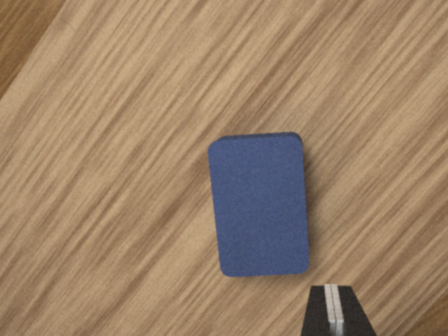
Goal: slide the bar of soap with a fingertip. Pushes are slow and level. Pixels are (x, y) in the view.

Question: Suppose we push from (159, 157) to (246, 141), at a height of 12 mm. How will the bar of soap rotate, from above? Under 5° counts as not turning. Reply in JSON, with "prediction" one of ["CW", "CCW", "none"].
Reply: {"prediction": "CW"}
